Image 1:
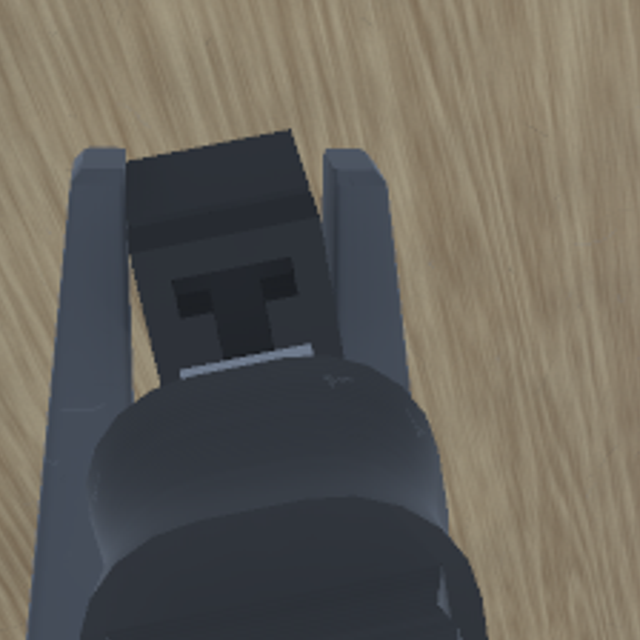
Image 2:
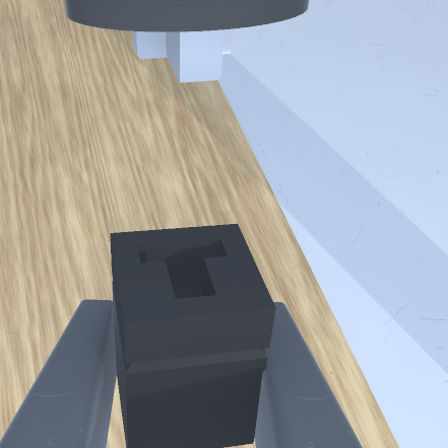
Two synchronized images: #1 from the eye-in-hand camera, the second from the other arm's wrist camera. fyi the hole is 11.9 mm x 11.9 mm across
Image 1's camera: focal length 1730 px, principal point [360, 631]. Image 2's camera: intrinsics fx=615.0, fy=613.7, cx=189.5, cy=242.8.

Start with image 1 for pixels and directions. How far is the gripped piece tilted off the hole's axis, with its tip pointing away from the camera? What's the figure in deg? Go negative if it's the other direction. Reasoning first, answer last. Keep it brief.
Tip at [258, 411]
30 mm back along its center line: [283, 609]
If it were straight, that would be at [295, 600]
The difference has a component of 6.8 px farther from the camera
At about 11.76 px/mm, that's 6.8 / 11.76 = 0.6 mm
Its tail end leans asin(0.6 / 30) = 1° that way, so its tip points closer to the camera
So: -1
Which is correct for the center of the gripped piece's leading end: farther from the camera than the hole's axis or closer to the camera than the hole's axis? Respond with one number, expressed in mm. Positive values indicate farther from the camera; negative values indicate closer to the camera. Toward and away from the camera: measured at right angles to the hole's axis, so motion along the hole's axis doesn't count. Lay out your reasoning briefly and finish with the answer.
Image 1: tip at [258, 411], hole at [242, 324]
Image 2: tip at [189, 63], hole at [187, 267]
Let g be the gap along the axis, d the offset away from image 1's camera, and s the offset to the right in image 1
s ≈ -0.2 mm
In image 1 it looks 7.5 mm out along the axis: 0.41 g + 0.91 d = 7.5
In image 2 it looks 22.9 mm out along the axis: 0.79 g - 0.6 d + 0.13 s = 22.9
Solving: g = 26.3 mm, d = -3.6 mm
So: -3.6
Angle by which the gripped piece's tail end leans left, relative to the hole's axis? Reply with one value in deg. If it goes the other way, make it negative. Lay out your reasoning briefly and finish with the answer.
Tip at [258, 411]
30 mm back along its center line: [283, 609]
If it were straight, that would be at [295, 600]
The difference has a component of 14.0 px left
At about 14.07 px/mm, that's 14.0 / 14.07 = 1.0 mm
Its tail end leans asin(1.0 / 30) = 2° that way, so its tip points right
So: 2
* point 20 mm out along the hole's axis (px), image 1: [260, 414]
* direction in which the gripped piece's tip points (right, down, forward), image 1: [-0.11, -0.57, 0.81]
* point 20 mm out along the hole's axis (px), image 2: [194, 129]
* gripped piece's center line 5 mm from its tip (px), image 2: [190, 17]
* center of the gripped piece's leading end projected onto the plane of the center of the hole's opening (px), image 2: [181, 252]
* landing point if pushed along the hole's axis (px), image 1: [234, 291]
